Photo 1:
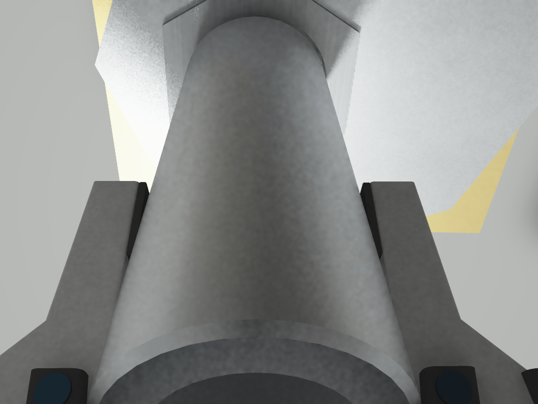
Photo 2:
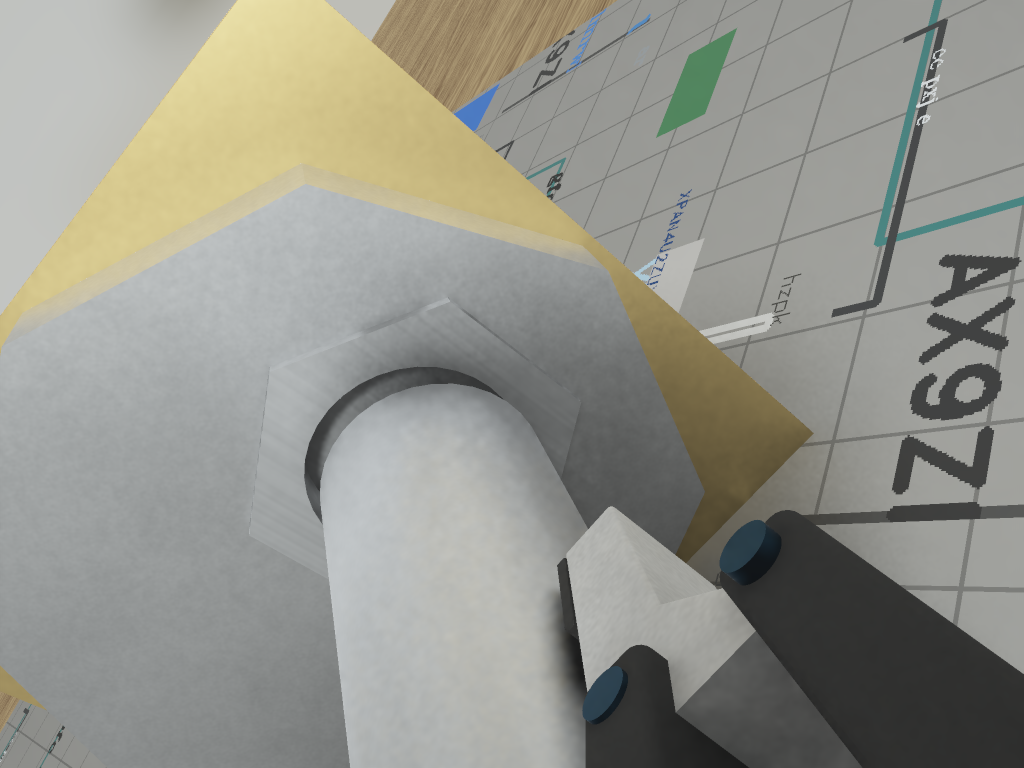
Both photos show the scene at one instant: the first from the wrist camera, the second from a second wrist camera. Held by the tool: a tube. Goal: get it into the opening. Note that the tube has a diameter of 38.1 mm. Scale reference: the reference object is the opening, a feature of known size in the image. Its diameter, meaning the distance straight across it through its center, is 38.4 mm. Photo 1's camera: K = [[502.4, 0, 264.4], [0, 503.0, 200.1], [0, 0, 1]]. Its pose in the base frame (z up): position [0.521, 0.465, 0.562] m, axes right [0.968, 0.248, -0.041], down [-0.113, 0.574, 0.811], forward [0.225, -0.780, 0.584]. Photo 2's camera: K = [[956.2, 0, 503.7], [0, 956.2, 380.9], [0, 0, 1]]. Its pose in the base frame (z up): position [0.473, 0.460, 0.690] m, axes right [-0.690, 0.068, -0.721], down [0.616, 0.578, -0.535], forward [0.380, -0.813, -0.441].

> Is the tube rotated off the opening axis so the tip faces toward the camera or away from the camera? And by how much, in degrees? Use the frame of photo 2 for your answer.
0 degrees

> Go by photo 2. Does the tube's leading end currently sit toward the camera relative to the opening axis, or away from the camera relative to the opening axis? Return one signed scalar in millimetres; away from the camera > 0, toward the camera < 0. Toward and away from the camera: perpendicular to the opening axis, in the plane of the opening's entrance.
0.6

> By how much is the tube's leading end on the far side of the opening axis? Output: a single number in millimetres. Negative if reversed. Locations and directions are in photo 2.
0.6

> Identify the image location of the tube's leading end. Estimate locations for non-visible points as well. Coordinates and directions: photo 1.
(255, 87)

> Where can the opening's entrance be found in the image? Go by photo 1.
(259, 83)

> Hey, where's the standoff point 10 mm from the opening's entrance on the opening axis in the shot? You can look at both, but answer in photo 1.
(259, 98)

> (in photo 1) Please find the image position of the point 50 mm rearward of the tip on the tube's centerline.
(255, 190)

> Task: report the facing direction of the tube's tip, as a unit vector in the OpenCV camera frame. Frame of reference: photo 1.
[-0.02, -0.58, 0.81]

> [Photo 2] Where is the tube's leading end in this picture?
(435, 486)

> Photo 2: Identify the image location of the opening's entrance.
(417, 467)

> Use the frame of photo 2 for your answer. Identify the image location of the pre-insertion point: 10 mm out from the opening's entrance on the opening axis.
(426, 498)

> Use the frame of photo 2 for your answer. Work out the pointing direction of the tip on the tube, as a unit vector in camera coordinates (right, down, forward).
[-0.23, -0.42, 0.88]

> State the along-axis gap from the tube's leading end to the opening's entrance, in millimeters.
6.5 mm

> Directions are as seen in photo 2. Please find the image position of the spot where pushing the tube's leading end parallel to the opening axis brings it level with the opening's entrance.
(429, 467)

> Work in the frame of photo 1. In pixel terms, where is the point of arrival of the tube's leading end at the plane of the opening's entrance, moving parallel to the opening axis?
(255, 78)

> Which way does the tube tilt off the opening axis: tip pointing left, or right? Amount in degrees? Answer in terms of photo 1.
0 degrees

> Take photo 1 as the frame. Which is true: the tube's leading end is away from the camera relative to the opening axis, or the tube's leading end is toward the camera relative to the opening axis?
toward

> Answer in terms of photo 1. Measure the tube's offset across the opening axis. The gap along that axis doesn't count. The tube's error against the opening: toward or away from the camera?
Toward
